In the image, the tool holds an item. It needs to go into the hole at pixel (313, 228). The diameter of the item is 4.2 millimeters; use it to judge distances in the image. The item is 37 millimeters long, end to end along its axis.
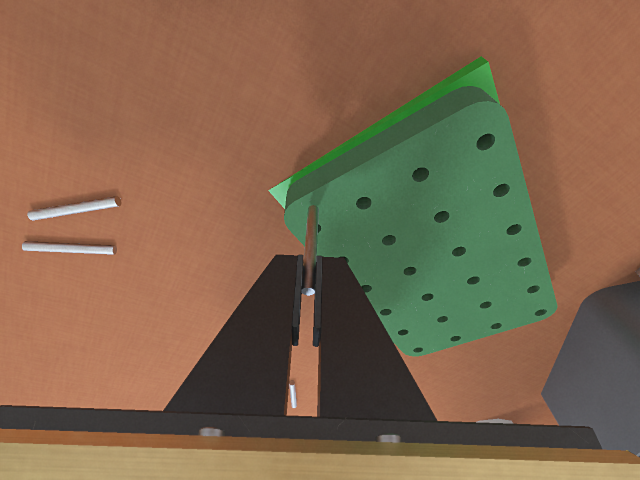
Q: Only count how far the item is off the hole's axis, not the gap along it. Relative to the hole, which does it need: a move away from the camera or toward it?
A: away
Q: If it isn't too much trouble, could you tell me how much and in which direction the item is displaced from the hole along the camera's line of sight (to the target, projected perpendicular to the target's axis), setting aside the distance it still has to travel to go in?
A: 11 mm toward the camera
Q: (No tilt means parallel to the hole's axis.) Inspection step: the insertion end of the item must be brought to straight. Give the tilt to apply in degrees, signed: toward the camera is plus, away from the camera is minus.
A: -6.1°
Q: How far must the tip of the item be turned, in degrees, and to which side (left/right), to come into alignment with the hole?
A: 2.3 degrees, left
